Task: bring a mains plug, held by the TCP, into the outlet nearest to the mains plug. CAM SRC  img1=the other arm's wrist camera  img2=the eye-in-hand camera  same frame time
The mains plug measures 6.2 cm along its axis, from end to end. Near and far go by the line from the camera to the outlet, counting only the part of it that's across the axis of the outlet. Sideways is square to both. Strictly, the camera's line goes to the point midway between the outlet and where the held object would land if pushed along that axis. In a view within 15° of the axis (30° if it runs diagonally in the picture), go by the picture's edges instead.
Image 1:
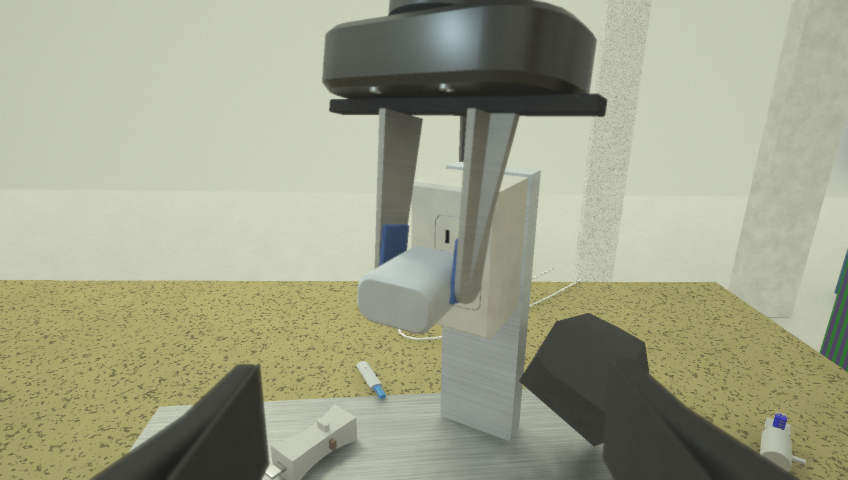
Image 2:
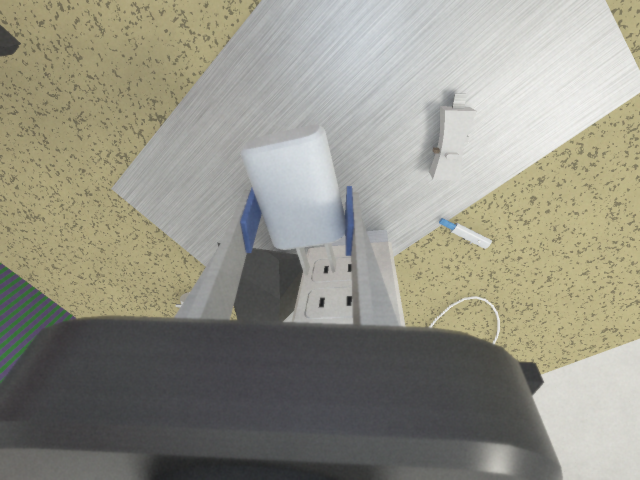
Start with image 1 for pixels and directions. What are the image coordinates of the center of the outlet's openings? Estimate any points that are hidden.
(458, 238)
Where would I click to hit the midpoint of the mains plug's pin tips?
(454, 258)
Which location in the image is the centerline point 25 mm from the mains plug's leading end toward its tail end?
(433, 274)
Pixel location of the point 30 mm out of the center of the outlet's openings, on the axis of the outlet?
(429, 256)
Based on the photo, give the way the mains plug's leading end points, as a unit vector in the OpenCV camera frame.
[0.40, -0.25, 0.88]
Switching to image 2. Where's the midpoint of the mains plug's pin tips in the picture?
(320, 270)
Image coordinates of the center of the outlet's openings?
(335, 301)
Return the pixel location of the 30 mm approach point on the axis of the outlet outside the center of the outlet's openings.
(326, 246)
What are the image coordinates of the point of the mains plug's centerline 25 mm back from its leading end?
(306, 223)
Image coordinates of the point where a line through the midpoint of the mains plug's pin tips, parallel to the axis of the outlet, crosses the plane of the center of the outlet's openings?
(325, 295)
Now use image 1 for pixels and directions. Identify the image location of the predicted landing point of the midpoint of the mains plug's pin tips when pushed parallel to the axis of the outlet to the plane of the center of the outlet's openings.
(467, 249)
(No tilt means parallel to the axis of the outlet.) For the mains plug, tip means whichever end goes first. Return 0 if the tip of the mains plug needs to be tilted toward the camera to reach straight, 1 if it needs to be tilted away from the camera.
0
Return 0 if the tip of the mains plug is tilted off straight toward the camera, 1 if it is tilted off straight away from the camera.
1
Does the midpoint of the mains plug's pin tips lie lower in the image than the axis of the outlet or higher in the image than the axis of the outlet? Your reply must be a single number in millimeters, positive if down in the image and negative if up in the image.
+7.0
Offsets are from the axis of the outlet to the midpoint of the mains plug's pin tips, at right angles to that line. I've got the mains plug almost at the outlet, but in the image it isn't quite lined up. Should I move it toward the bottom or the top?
top
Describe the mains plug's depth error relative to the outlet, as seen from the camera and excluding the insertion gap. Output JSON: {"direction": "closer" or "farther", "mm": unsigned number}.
{"direction": "closer", "mm": 0.8}
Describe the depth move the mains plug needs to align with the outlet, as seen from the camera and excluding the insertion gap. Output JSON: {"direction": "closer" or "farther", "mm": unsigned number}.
{"direction": "farther", "mm": 0.8}
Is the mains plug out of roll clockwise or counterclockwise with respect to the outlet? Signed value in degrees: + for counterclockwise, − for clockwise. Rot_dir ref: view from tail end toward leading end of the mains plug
-2.2
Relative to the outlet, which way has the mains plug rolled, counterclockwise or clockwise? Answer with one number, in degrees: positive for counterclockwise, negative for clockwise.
-2.2
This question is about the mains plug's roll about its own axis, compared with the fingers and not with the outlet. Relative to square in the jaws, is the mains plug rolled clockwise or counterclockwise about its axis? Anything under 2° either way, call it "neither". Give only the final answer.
Clockwise
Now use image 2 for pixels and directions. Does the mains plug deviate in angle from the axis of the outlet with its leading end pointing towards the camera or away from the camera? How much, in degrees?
1.3° away
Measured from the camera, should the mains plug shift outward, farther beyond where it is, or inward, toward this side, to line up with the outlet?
Inward
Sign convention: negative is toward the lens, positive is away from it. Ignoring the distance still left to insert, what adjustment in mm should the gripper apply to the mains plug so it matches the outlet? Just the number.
-5.8
